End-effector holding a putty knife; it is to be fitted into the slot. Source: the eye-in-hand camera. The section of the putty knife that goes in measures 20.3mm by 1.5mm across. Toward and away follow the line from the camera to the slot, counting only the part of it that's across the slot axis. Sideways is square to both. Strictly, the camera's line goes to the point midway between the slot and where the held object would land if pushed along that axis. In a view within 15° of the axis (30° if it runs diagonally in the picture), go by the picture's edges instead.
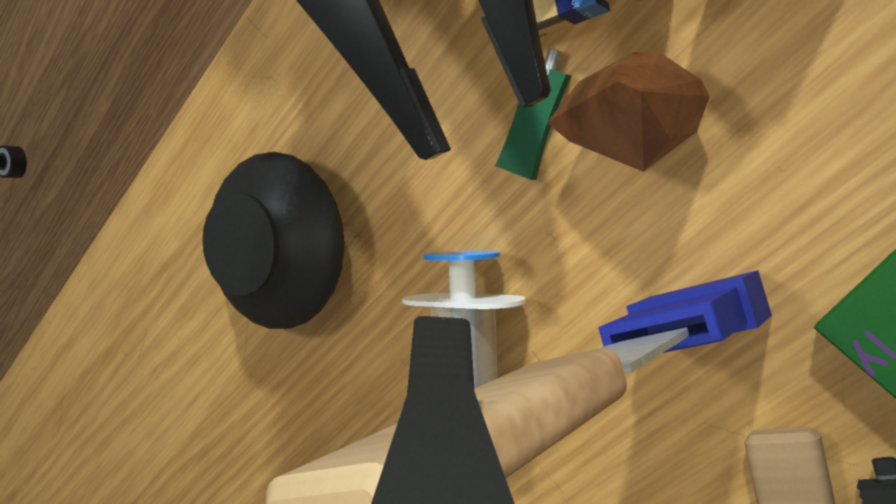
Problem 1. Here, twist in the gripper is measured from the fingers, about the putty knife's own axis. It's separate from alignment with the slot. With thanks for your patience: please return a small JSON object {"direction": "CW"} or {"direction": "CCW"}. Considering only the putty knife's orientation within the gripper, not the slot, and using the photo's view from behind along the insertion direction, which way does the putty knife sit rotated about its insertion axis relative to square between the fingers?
{"direction": "CCW"}

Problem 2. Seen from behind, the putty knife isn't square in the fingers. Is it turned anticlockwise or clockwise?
anticlockwise
